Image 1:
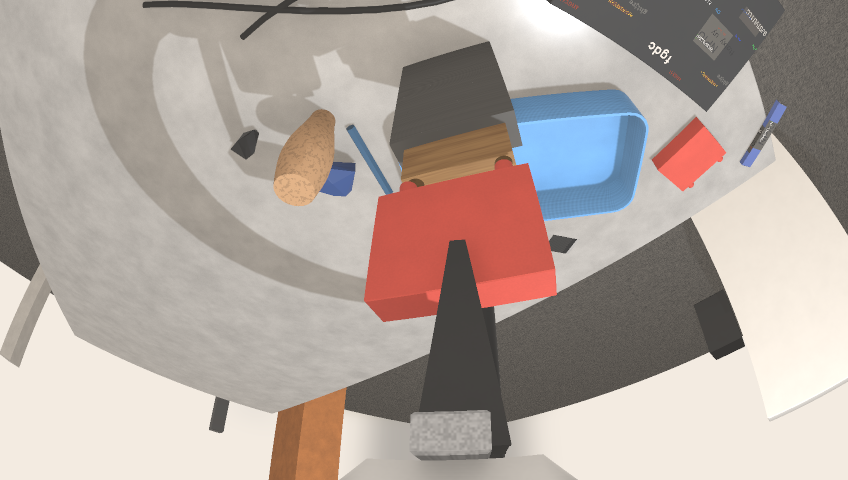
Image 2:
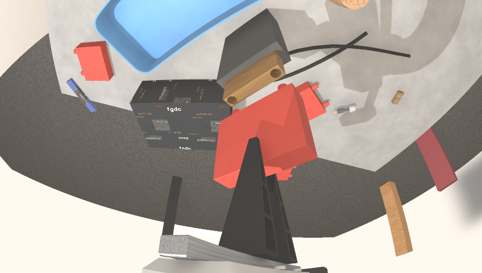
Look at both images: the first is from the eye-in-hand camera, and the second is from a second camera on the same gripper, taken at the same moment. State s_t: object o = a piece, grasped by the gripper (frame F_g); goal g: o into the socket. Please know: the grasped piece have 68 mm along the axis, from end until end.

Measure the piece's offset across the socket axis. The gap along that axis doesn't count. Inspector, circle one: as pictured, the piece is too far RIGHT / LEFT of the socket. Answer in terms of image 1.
Left
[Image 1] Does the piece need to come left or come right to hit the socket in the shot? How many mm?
Right, 1.9 mm
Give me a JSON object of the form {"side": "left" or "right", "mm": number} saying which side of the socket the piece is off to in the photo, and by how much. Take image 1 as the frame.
{"side": "left", "mm": 1.9}
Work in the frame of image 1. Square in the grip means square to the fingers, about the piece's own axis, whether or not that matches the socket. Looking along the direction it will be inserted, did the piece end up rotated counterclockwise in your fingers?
Yes
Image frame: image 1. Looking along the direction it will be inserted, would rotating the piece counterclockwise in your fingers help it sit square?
No
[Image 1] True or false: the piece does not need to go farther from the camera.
False
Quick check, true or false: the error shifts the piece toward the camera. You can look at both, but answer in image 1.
True
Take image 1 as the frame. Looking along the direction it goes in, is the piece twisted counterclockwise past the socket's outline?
No.
